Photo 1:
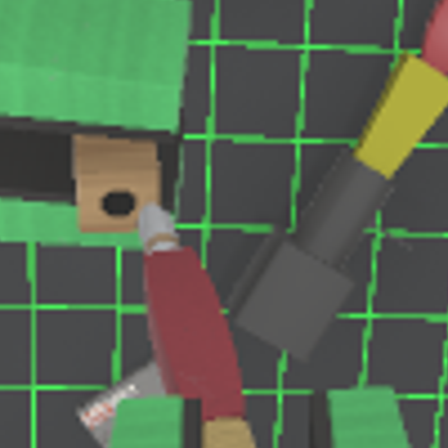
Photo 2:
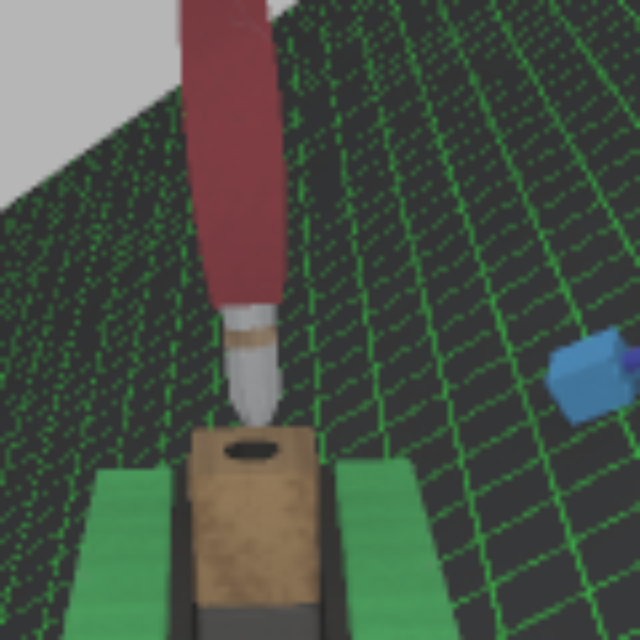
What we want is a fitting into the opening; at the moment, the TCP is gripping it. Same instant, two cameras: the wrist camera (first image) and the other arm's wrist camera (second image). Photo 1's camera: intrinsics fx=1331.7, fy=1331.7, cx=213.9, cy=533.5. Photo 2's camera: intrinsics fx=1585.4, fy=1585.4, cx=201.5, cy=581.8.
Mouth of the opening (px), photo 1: [118, 203]
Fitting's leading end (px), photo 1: [150, 209]
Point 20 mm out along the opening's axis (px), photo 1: [135, 351]
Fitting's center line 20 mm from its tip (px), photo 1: [192, 347]
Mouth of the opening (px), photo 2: [252, 450]
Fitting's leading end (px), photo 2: [257, 423]
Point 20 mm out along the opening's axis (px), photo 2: [243, 151]
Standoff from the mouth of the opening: 1 mm
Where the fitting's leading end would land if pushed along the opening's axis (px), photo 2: [257, 432]
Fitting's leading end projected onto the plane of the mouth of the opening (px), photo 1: [149, 204]
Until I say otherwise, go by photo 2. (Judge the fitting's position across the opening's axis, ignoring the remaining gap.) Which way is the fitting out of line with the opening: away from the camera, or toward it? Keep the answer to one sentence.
It is out of line away from the camera.
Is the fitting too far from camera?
Yes
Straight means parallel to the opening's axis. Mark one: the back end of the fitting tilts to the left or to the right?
left
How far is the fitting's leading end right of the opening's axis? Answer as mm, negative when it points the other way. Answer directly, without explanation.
0
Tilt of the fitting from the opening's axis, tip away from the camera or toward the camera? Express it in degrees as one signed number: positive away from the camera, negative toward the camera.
-6.6
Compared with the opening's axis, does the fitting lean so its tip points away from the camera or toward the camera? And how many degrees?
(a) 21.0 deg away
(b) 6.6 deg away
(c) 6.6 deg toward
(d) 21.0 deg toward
c
